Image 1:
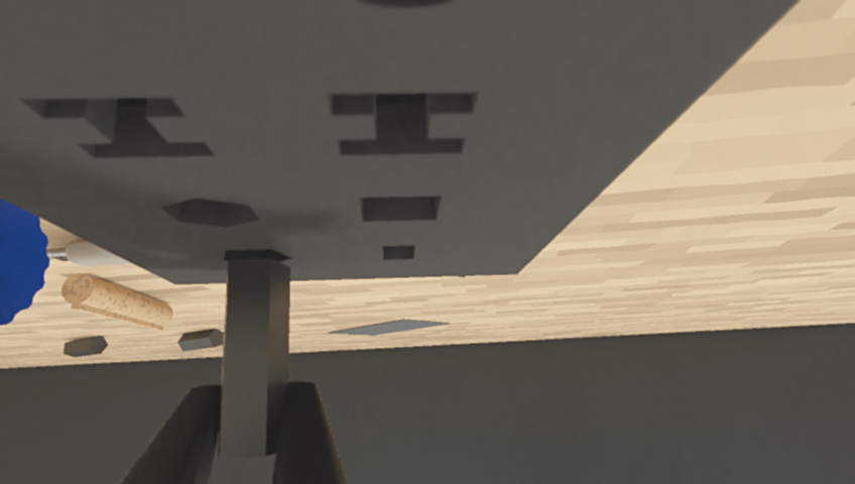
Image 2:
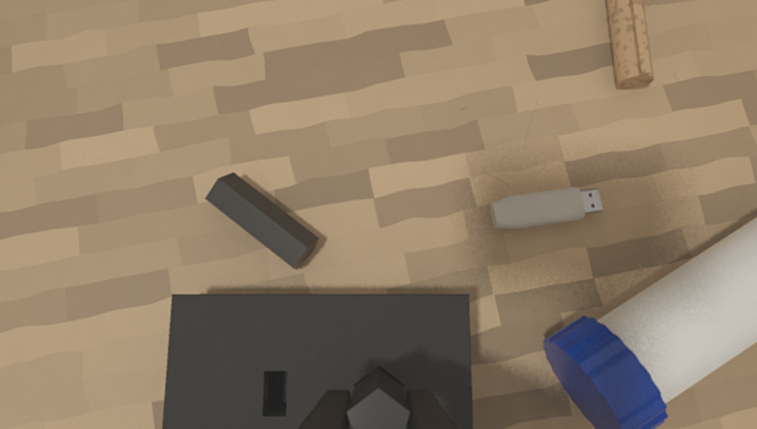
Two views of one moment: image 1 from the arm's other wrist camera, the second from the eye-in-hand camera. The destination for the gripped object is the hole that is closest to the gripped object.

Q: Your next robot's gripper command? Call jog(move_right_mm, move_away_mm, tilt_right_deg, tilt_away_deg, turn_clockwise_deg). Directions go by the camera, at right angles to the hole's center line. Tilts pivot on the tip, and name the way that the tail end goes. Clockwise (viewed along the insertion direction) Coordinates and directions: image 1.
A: jog(-0.2, -0.2, 0, 0, 0)
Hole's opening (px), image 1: (255, 256)
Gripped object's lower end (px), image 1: (256, 265)
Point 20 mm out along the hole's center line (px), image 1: (252, 357)
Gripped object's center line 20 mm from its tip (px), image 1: (253, 366)
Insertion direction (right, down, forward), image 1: [-0.04, -0.97, 0.25]
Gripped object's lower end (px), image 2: (378, 393)
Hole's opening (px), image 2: (378, 393)
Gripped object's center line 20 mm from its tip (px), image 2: (378, 407)
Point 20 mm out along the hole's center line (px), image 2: (379, 407)
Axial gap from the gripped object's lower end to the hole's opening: 2 mm
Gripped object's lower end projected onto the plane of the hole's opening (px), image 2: (378, 392)
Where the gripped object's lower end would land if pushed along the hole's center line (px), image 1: (256, 257)

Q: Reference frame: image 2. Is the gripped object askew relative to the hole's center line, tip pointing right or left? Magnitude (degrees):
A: 0°
